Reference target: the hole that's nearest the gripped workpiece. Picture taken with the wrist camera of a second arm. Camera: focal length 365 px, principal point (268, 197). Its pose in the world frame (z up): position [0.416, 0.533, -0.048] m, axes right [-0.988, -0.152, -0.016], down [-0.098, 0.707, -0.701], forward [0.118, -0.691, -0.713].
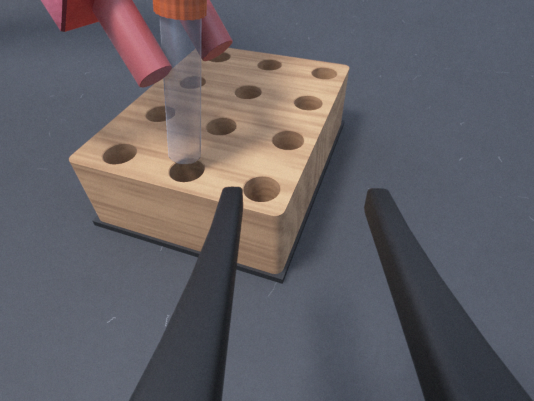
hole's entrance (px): (186, 169)
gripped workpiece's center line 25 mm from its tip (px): (183, 110)
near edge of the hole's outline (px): (189, 181)
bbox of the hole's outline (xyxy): [169, 158, 204, 181]
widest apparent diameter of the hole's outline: 36 px
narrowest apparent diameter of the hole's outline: 22 px
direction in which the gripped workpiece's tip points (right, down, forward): [-0.12, 0.75, 0.65]
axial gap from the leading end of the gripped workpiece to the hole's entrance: 6 mm
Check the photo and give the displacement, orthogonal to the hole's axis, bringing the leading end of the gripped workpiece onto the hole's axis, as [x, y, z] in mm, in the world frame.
[-0.8, 2.8, 0.0]
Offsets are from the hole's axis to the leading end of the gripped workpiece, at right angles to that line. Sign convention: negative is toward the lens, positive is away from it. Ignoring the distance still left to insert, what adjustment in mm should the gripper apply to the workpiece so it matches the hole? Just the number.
-3
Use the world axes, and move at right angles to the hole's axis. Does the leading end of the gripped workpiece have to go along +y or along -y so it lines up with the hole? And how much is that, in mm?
3 mm +y
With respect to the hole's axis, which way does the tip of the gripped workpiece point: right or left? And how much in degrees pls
9° left
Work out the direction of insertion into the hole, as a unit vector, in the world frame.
[0.00, 0.00, -1.00]
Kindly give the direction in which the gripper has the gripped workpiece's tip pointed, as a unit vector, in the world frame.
[0.12, 0.11, -0.99]
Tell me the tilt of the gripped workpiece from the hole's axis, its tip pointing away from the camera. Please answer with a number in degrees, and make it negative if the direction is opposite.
-2
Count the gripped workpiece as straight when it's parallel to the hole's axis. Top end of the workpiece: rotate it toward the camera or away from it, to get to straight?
Toward
